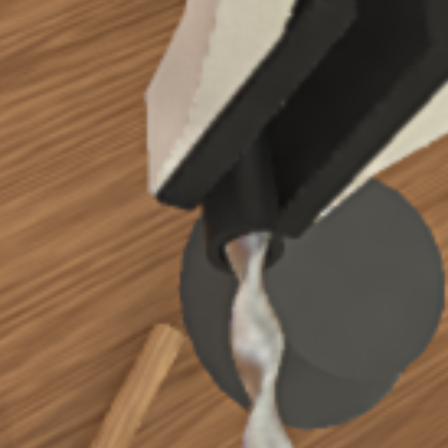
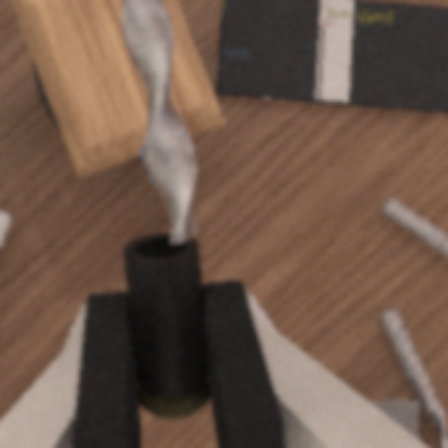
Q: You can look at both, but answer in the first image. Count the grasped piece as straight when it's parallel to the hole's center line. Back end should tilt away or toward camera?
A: toward
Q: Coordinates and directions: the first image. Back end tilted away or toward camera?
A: away
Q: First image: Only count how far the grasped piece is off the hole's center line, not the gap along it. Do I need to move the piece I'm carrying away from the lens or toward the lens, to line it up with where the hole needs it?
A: I need to move it away from the lens.
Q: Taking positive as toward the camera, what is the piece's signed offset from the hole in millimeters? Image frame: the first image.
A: +6 mm
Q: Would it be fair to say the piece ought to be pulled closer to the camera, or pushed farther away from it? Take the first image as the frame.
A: pushed
